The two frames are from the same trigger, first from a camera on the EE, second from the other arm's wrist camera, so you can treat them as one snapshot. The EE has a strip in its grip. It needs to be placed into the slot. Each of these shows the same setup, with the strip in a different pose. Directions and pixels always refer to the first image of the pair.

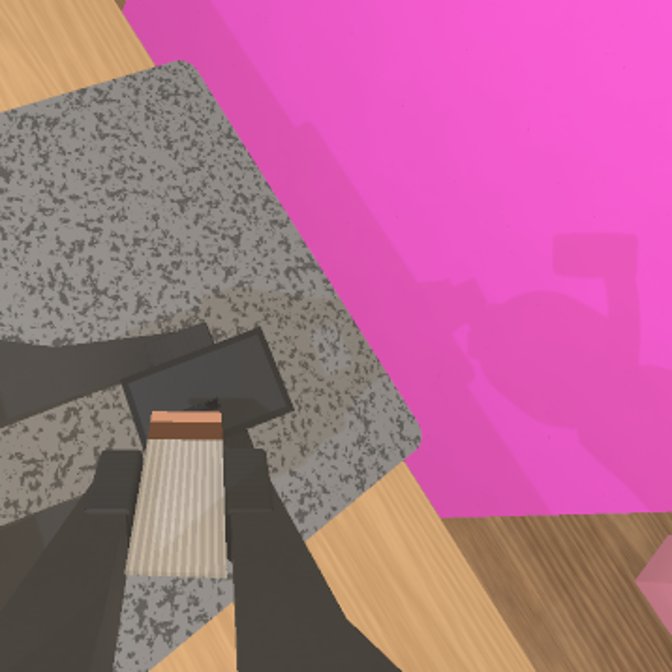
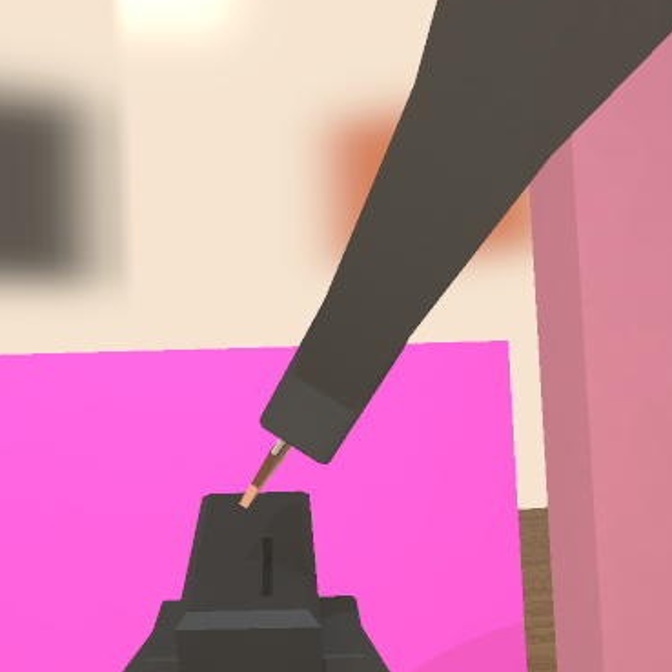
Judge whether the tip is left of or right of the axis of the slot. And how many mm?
0 mm
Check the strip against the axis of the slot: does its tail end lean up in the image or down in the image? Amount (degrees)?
down, 29 degrees
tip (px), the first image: (186, 414)
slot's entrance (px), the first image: (188, 414)
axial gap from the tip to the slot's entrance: 14 mm

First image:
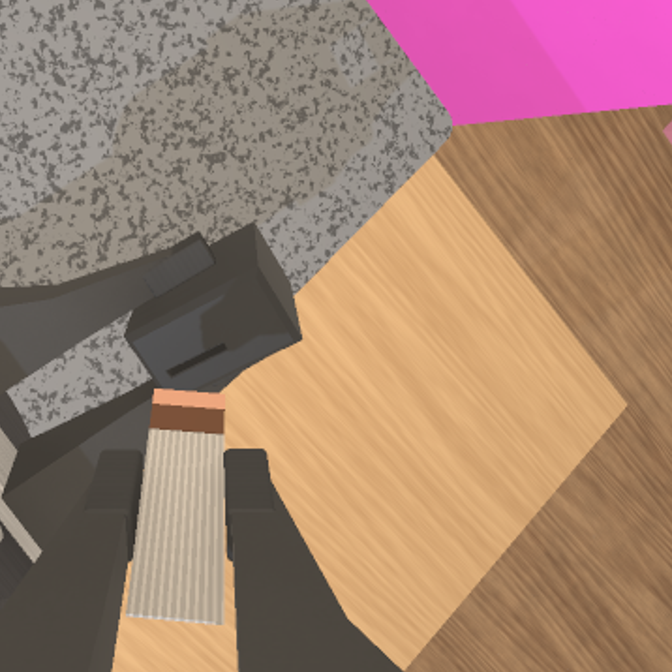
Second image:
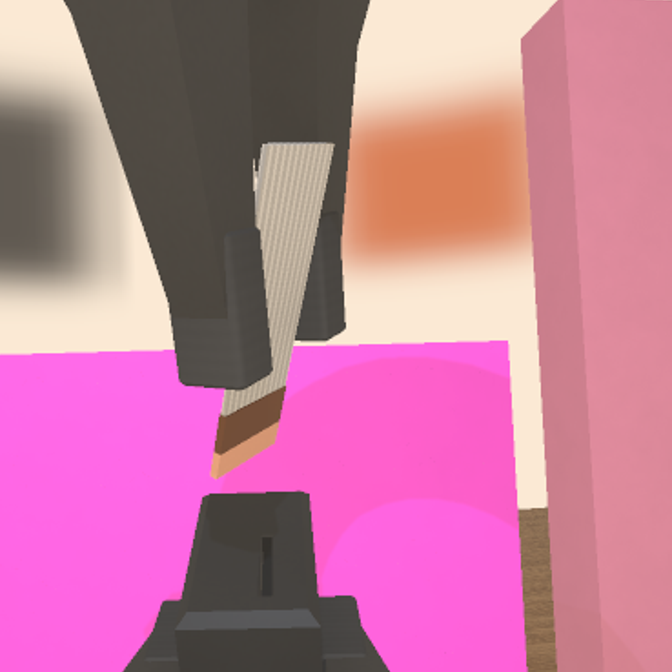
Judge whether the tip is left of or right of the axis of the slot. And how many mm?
left, 1 mm
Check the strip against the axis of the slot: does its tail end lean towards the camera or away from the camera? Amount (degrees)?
away, 14 degrees
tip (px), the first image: (189, 393)
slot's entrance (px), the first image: (196, 360)
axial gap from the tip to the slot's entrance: 18 mm

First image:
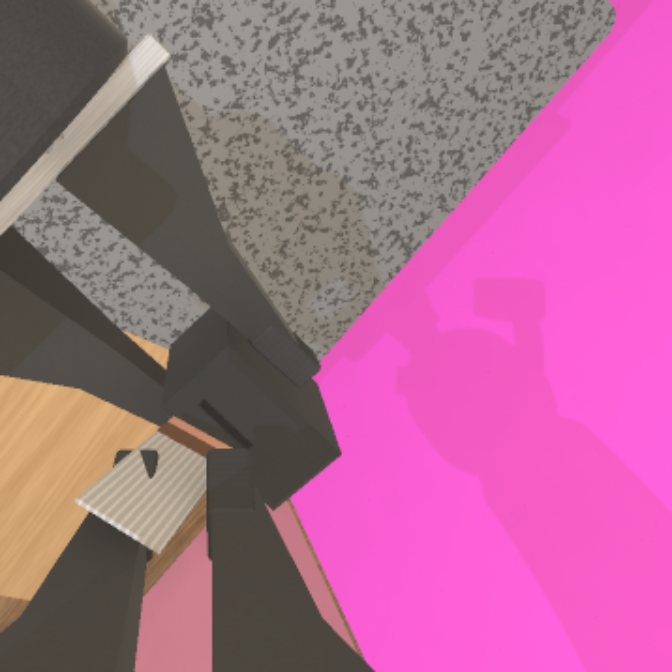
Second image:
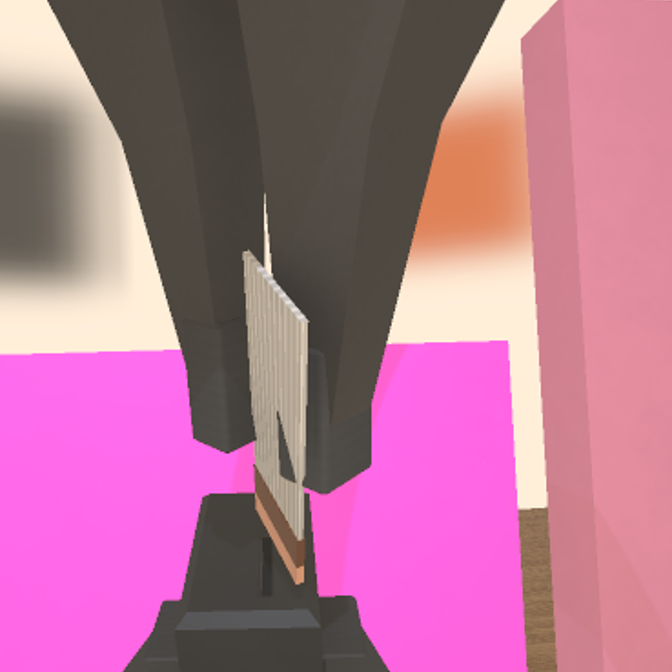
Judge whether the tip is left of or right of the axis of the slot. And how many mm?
left, 5 mm
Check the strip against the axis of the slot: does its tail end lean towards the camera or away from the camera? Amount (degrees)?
towards, 14 degrees
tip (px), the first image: (203, 435)
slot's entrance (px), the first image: (225, 425)
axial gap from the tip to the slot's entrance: 7 mm

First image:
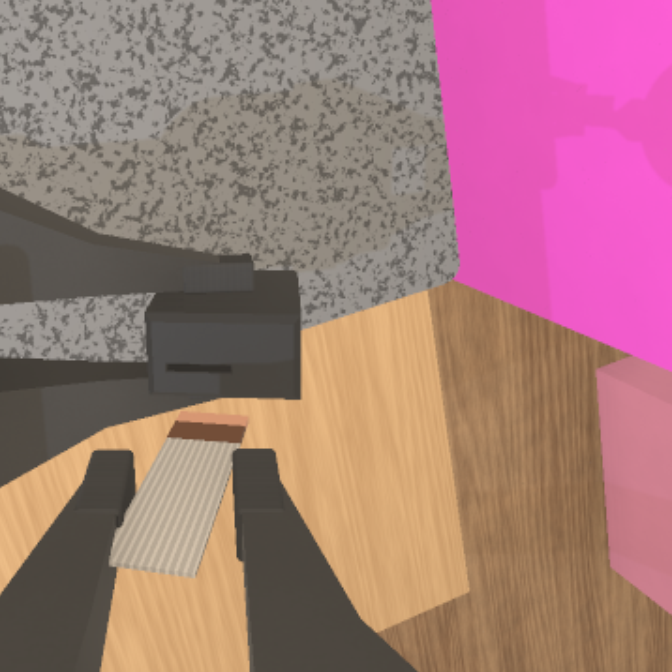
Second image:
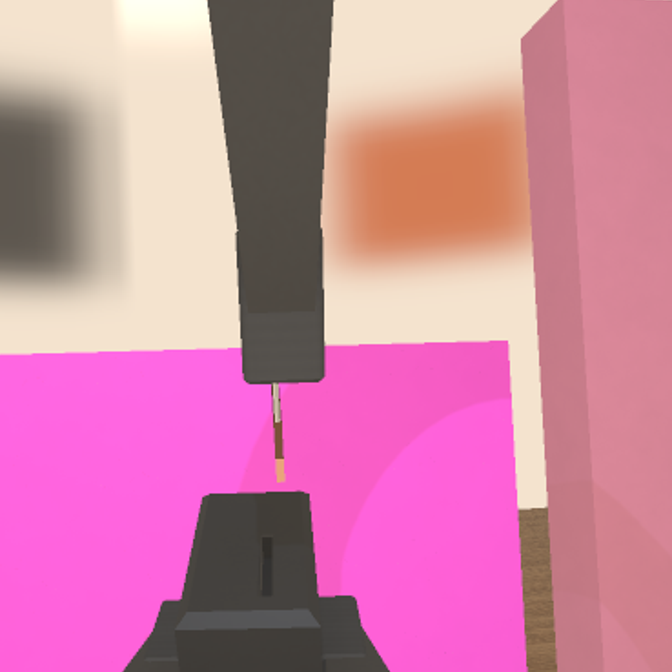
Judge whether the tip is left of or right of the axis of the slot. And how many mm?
right, 6 mm
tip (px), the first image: (214, 416)
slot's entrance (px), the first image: (198, 368)
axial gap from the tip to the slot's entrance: 16 mm

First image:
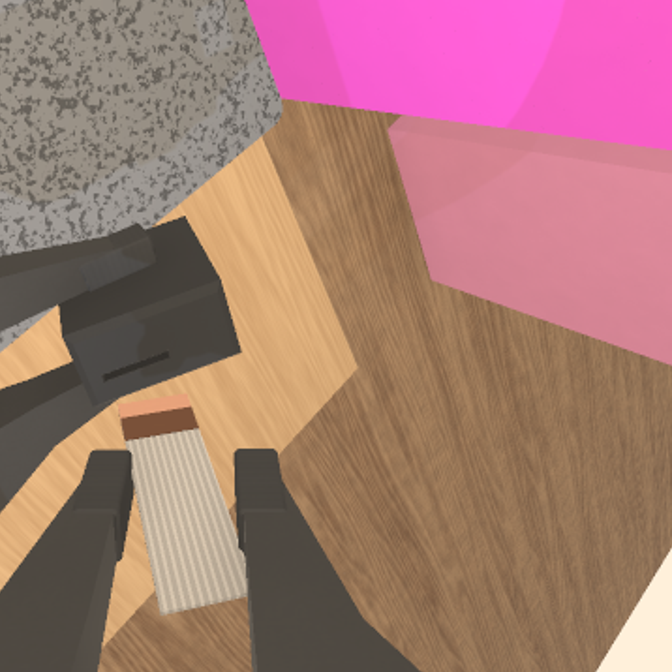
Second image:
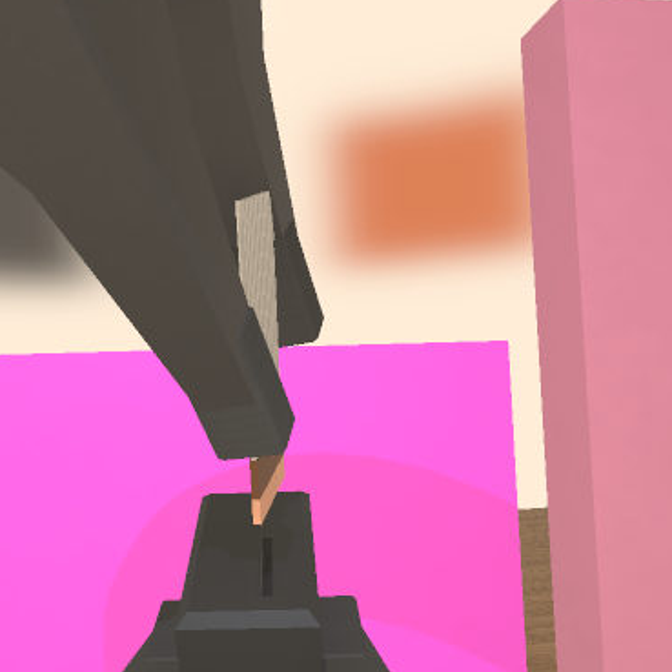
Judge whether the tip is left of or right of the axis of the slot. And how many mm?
right, 1 mm
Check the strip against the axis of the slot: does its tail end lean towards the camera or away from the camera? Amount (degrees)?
0 degrees
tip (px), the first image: (152, 401)
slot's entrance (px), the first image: (136, 367)
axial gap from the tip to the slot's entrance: 11 mm
